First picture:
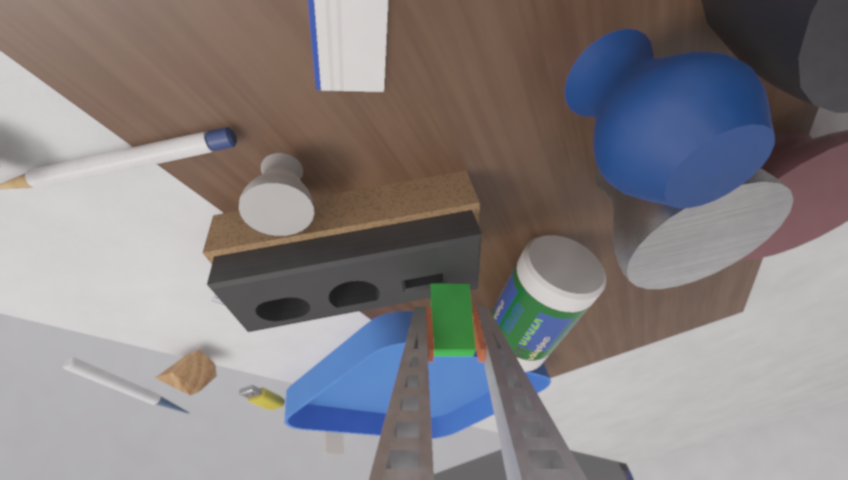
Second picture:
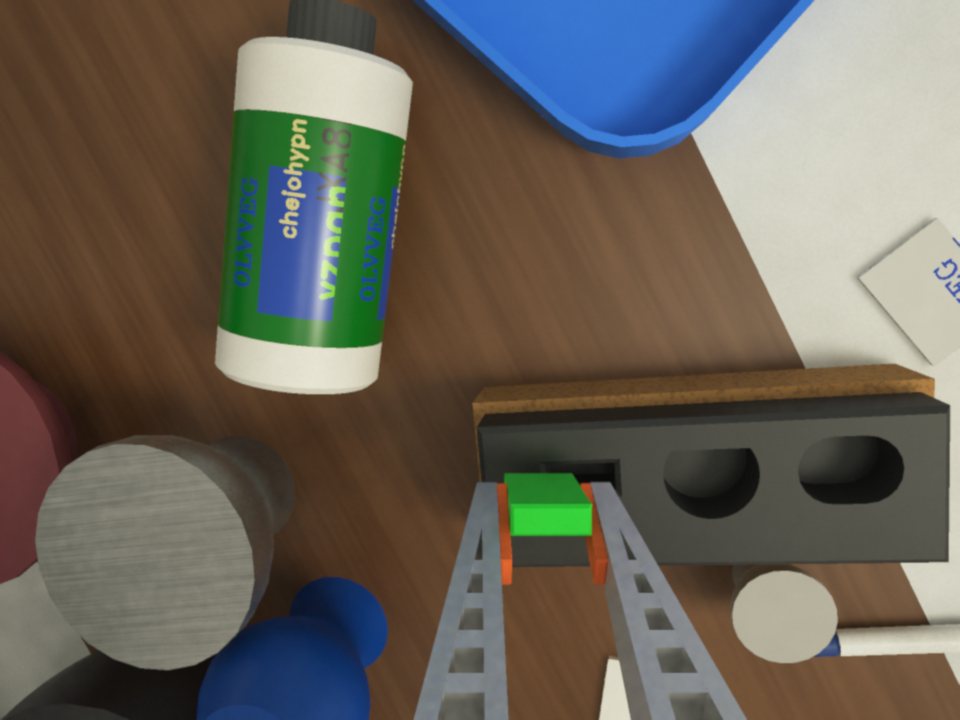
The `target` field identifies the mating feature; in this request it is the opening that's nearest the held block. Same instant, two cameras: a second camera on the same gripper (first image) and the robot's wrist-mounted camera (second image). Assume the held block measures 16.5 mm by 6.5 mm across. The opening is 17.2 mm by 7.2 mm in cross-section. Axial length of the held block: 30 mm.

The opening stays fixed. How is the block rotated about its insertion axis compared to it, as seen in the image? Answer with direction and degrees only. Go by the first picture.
clockwise 4.7 degrees

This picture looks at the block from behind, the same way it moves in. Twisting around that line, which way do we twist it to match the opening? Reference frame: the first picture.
Counterclockwise.

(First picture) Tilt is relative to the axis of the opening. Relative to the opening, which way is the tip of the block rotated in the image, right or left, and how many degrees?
Right, 10.3 degrees

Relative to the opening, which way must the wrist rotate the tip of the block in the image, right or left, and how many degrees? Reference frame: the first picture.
Left, 10.3 degrees

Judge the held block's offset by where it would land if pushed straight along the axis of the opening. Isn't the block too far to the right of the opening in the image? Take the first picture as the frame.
Yes

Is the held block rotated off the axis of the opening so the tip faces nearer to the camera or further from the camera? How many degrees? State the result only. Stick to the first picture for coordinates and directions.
4.5 deg nearer

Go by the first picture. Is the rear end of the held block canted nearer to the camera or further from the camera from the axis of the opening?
Further
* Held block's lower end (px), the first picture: (449, 286)
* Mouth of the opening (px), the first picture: (424, 283)
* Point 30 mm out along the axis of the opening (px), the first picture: (438, 345)
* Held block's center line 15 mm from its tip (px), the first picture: (451, 318)
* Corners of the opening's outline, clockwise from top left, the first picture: (404, 282), (443, 274), (443, 284), (406, 291)
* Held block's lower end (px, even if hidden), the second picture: (538, 485)
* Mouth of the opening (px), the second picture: (580, 479)
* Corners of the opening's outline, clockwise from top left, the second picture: (544, 466), (614, 464), (616, 492), (547, 494)
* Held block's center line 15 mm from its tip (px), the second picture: (544, 501)
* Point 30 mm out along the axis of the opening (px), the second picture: (578, 526)
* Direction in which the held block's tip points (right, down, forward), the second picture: [0.00, -0.05, 1.00]
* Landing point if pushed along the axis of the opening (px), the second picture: (539, 480)
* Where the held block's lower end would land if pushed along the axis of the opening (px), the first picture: (447, 278)
